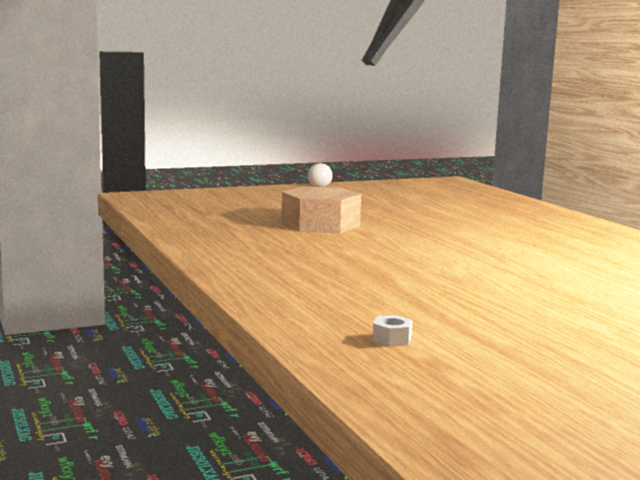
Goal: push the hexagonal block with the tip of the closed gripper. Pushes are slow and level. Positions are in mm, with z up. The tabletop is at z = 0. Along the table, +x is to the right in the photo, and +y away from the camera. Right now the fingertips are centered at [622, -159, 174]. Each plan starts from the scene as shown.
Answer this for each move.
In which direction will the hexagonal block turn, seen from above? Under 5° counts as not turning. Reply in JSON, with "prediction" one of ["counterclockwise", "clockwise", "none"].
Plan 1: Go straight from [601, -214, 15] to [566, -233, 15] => {"prediction": "counterclockwise"}
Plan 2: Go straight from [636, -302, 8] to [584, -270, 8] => {"prediction": "none"}
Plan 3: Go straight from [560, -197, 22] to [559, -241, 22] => {"prediction": "counterclockwise"}
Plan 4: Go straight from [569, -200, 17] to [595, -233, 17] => {"prediction": "clockwise"}
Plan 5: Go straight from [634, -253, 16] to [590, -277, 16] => {"prediction": "clockwise"}
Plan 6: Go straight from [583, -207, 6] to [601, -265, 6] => {"prediction": "clockwise"}
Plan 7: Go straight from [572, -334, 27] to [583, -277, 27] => {"prediction": "counterclockwise"}
